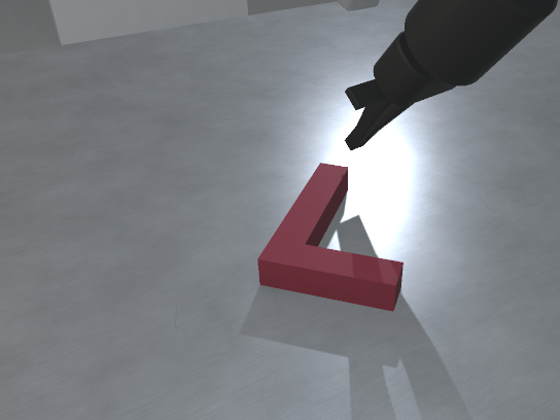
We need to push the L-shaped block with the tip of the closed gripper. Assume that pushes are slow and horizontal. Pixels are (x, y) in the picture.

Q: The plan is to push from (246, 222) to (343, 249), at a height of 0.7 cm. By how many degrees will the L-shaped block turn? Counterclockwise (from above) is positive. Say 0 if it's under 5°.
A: 0
